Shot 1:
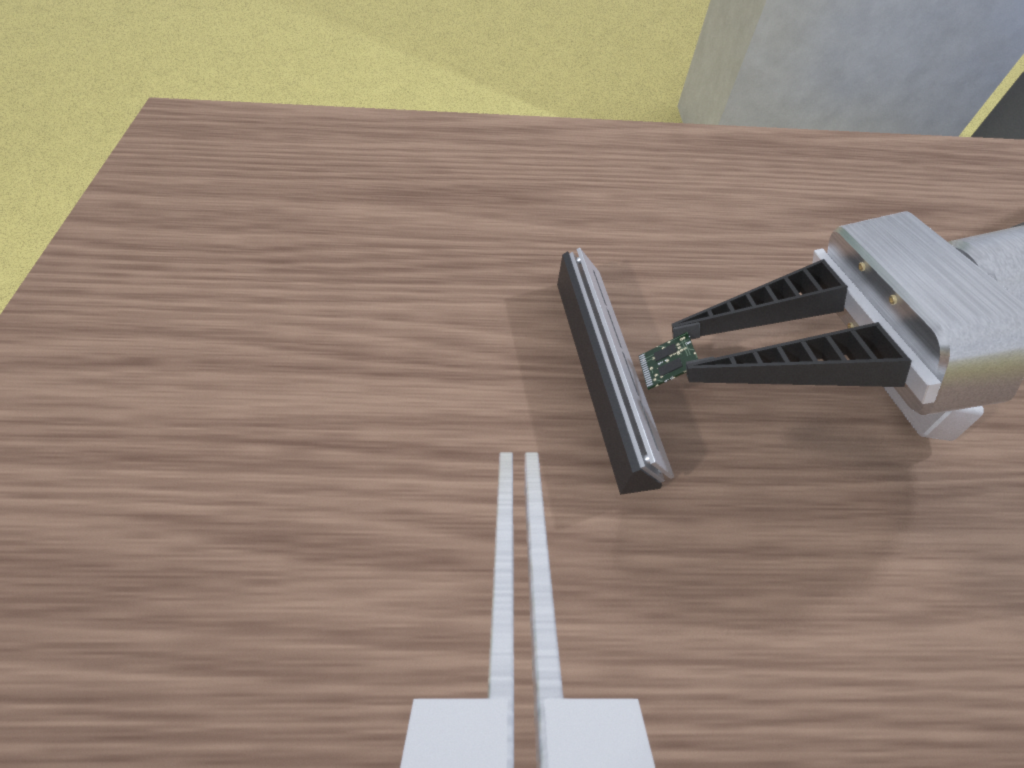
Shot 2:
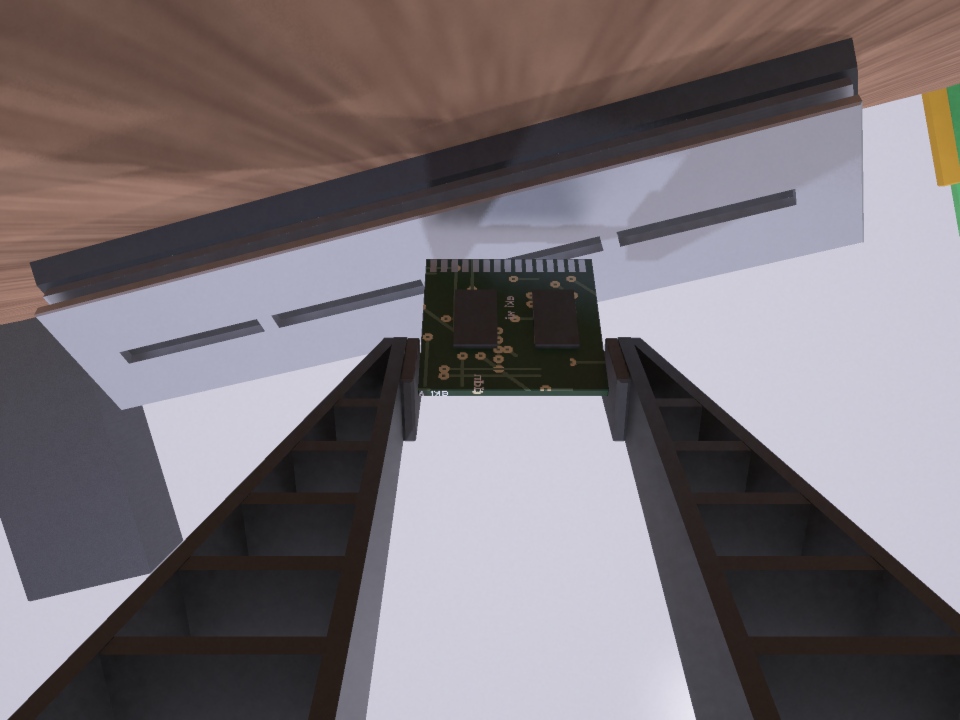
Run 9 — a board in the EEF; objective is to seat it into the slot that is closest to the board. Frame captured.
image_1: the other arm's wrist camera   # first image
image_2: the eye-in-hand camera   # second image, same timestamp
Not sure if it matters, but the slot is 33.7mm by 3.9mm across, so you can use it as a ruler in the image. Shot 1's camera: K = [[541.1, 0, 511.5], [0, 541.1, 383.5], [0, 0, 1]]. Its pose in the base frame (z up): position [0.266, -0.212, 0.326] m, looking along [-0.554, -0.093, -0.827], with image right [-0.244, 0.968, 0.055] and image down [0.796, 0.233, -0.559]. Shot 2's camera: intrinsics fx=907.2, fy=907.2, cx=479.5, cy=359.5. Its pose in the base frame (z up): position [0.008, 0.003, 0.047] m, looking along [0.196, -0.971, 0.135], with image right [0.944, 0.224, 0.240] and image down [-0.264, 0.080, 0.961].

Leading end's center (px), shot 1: [643, 372]
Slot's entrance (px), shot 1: [630, 373]
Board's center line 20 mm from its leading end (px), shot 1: [672, 358]
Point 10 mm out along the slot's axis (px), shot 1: [645, 366]
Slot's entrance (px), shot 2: [518, 263]
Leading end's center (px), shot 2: [508, 261]
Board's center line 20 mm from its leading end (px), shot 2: [511, 335]
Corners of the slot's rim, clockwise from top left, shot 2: [436, 275], [599, 236], [603, 250], [442, 289]
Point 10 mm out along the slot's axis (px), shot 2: [520, 297]
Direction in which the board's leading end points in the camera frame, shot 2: [0.00, -0.72, 0.69]
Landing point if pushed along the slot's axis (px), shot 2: [508, 240]
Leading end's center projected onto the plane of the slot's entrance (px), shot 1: [633, 376]
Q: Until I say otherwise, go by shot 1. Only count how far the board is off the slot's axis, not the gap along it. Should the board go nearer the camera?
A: Yes
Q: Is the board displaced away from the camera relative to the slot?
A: Yes
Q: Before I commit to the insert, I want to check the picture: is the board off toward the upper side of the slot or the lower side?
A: It's off toward the lower side in the picture.
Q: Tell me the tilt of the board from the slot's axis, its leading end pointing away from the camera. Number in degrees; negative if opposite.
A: 0
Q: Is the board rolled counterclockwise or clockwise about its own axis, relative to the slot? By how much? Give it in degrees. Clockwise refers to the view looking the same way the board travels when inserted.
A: 17° clockwise
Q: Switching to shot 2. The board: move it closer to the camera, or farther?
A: Farther
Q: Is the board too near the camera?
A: Yes
